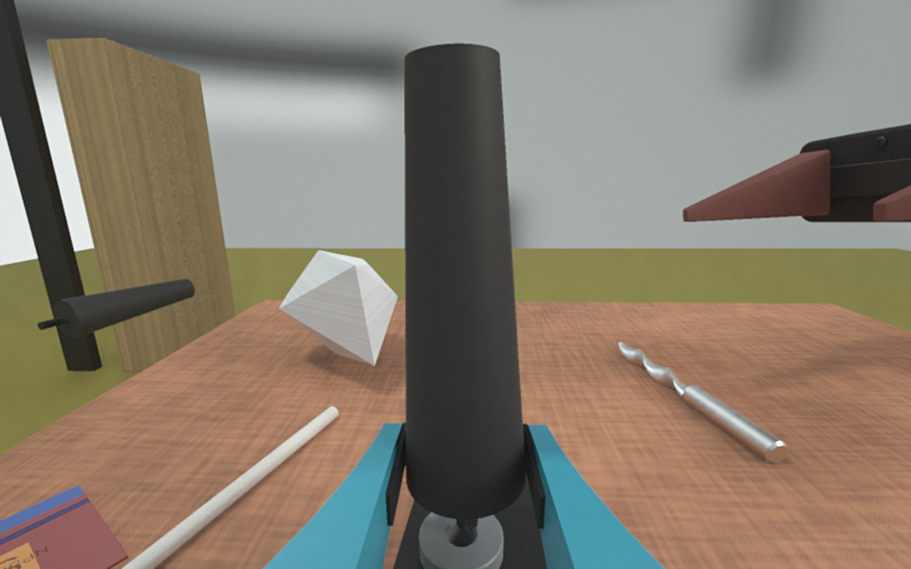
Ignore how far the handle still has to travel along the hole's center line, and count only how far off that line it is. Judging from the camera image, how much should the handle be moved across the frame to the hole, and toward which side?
2 mm toward the left
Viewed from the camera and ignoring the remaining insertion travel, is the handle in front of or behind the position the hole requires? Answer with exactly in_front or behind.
behind
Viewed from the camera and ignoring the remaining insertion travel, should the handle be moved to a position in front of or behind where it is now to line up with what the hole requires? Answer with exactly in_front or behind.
in_front
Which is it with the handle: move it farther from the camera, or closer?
Move it closer to the camera, 1 mm.
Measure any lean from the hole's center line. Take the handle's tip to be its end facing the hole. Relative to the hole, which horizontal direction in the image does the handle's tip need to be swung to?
Left
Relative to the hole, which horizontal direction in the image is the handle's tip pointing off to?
Right
